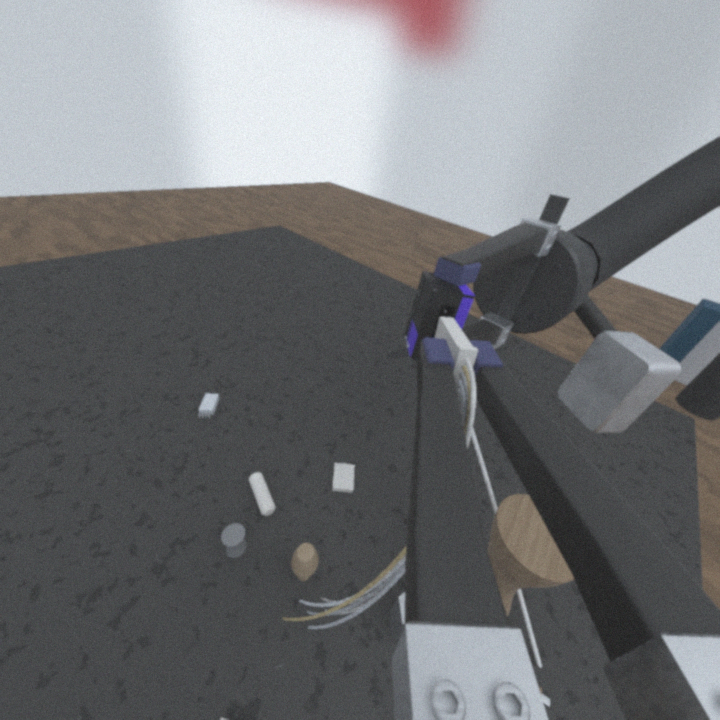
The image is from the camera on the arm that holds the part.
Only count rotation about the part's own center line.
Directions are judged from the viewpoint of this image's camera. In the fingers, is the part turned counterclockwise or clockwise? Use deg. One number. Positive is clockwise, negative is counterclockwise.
2
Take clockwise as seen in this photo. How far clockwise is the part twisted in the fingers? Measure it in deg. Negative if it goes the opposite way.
2
